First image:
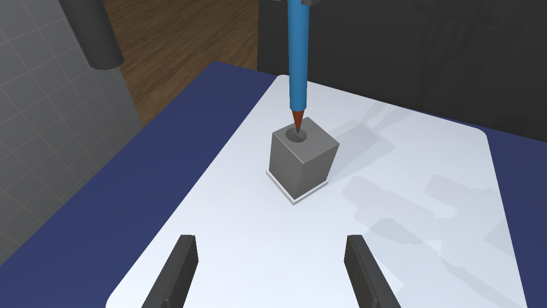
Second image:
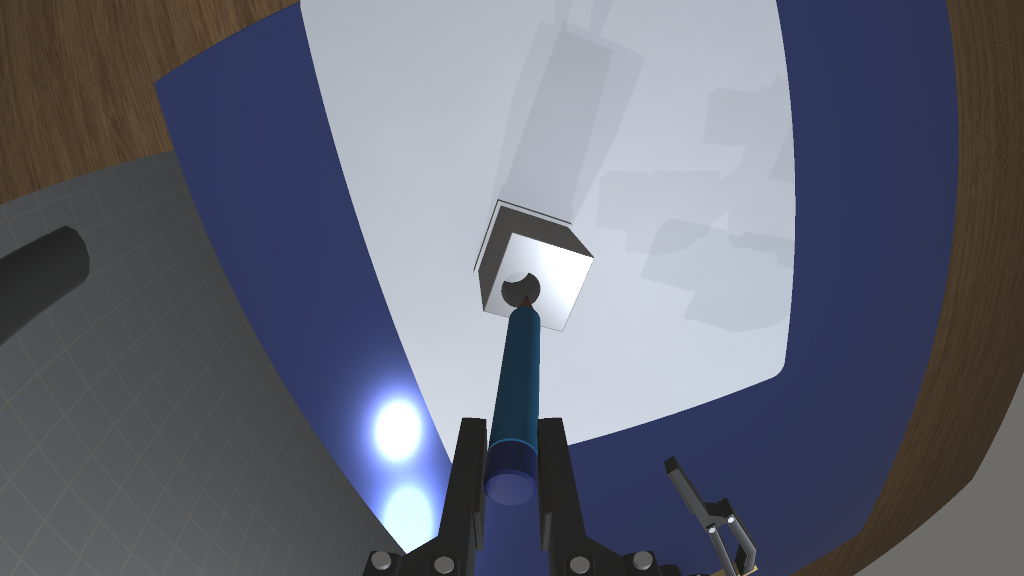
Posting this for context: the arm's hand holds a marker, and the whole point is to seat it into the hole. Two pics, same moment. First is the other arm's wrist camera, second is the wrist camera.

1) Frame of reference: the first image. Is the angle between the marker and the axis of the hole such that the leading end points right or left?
right

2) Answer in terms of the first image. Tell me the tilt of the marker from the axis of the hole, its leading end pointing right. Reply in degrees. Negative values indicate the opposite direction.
9

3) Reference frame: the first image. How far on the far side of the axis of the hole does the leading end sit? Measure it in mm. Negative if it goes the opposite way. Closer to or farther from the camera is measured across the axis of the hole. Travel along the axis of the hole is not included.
-3.0

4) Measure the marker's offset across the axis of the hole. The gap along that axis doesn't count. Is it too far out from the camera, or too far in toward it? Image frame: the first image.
Too far in toward the camera, 3.0 mm.

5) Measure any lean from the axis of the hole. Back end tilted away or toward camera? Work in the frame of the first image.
away

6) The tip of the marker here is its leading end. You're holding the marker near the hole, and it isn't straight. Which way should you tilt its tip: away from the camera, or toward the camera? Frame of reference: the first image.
away

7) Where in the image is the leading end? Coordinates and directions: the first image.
x=298, y=132

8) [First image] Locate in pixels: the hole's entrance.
x=296, y=134

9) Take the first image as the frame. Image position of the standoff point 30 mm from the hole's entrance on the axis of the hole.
x=300, y=113

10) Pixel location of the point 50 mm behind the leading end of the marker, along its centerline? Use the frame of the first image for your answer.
x=298, y=90

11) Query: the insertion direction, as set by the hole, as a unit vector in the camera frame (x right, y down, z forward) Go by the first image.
[-0.07, 0.66, 0.75]

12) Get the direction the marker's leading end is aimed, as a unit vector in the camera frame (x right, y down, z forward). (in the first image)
[0.07, 0.75, 0.66]

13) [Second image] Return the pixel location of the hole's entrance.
x=520, y=290

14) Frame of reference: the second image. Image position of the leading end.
x=526, y=297

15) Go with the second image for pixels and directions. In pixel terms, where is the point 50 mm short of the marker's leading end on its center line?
x=523, y=337

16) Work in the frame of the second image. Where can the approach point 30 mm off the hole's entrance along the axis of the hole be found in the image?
x=528, y=312

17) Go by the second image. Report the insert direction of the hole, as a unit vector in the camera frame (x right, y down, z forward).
[-0.12, -0.39, 0.92]

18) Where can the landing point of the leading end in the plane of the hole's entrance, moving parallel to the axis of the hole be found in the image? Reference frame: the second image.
x=525, y=293

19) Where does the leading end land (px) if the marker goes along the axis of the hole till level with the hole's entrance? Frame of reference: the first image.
x=297, y=136

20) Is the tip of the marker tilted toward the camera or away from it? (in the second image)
away

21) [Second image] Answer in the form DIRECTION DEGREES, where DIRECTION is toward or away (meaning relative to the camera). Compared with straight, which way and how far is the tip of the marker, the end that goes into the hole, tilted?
away 5
